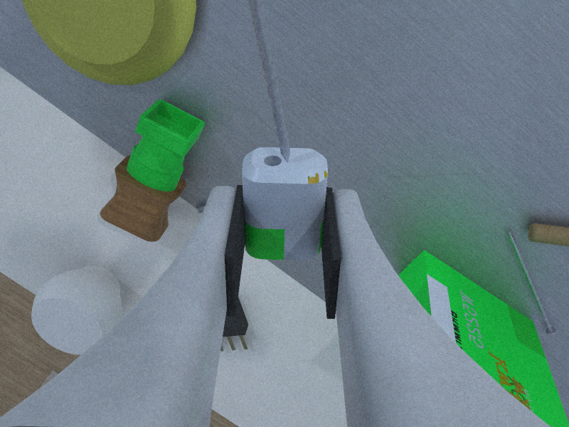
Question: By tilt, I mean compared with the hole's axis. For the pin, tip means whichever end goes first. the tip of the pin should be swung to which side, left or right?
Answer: left
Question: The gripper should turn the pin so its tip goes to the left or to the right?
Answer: So the tip goes to the left.
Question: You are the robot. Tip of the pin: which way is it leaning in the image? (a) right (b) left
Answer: a
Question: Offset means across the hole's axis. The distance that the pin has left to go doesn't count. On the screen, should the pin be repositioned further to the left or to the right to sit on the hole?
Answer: It should be repositioned further to the left.
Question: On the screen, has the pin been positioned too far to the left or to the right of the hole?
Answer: It has been positioned too far to the right.
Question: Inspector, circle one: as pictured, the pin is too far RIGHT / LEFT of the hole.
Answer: Right
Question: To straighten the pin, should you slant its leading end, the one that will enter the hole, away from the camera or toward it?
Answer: toward
